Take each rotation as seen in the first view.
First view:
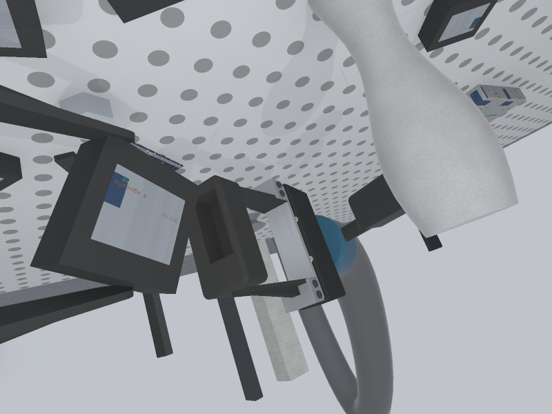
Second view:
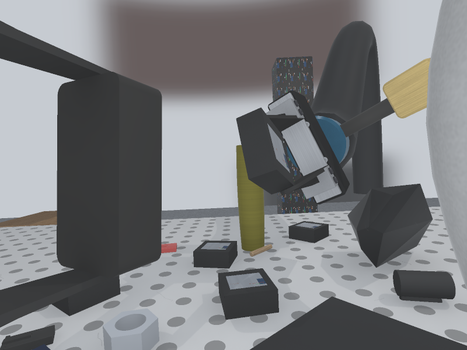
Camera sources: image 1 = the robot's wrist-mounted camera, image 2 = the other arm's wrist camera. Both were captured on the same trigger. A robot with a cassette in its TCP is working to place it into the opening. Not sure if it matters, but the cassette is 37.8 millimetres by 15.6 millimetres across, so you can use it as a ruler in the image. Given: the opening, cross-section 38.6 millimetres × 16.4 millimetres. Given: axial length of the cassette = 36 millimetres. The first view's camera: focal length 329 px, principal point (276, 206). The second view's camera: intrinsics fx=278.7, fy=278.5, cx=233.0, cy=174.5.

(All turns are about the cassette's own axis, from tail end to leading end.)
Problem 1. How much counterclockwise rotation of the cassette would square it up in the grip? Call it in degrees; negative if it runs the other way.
-8
